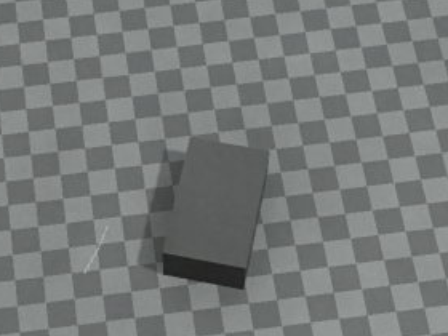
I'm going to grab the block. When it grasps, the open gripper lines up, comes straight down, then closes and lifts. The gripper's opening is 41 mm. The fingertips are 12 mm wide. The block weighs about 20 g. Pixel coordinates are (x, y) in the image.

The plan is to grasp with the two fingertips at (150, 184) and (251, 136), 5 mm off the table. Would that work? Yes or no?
No
